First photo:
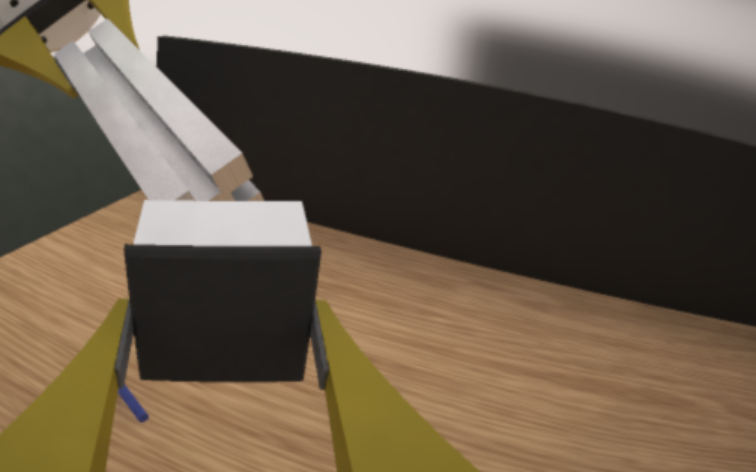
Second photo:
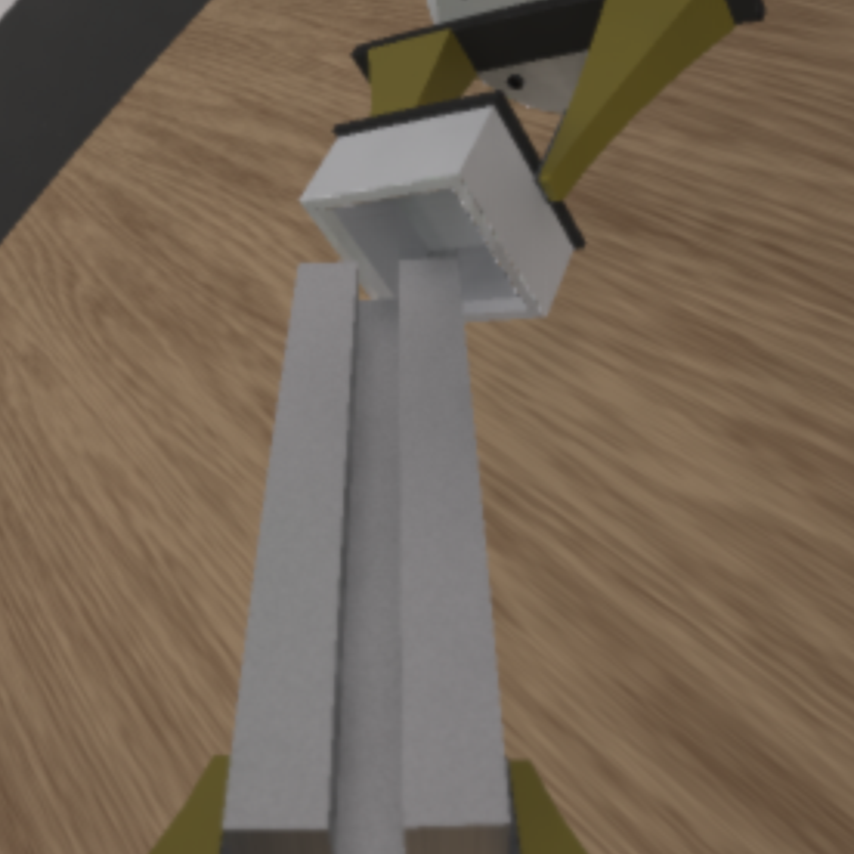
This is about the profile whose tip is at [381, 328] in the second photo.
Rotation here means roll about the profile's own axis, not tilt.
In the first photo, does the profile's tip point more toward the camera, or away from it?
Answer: Toward

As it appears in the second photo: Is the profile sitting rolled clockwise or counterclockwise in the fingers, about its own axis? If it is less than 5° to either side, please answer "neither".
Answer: neither

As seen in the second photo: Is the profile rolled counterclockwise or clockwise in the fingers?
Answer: Counterclockwise

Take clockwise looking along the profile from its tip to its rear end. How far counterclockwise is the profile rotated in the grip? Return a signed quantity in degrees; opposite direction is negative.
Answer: -4

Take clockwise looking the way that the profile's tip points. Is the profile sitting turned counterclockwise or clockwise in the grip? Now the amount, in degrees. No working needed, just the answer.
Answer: 4° counterclockwise
